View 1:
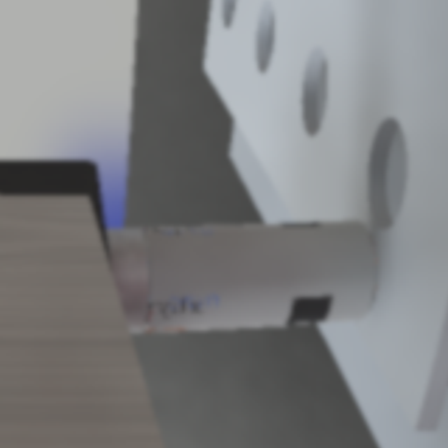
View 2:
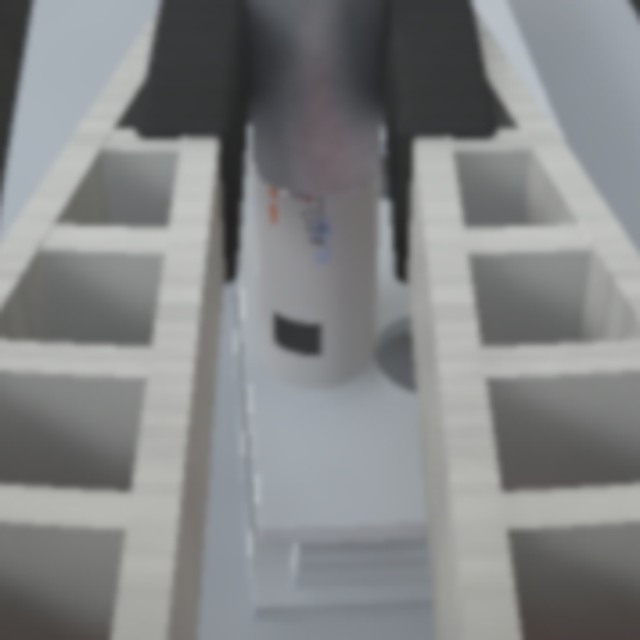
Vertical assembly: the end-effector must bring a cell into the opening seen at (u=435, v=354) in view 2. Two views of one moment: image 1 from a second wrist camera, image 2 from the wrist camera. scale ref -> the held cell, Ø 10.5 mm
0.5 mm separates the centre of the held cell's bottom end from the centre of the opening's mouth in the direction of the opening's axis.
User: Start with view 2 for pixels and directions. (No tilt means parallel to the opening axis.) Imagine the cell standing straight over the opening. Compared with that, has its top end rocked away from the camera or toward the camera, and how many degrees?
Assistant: Toward the camera, 3 degrees.
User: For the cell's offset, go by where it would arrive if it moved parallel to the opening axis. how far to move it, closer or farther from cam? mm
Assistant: farther, 2 mm
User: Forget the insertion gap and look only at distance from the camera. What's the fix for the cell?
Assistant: Move it away from the camera.
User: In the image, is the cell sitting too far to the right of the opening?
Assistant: No
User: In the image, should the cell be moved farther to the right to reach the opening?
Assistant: Yes
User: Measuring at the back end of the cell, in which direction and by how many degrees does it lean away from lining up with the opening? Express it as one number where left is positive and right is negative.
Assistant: +4°
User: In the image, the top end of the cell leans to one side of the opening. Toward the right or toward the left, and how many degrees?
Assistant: Toward the left, 4°
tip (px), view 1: (361, 270)
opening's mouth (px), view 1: (386, 173)
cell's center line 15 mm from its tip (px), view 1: (221, 277)
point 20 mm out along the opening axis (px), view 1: (192, 162)
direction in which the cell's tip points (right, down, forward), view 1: [1.00, -0.01, 0.05]
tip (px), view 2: (317, 349)
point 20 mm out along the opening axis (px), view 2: (462, 186)
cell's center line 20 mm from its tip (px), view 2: (316, 186)
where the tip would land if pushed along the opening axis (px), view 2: (316, 353)
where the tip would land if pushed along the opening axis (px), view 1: (365, 270)
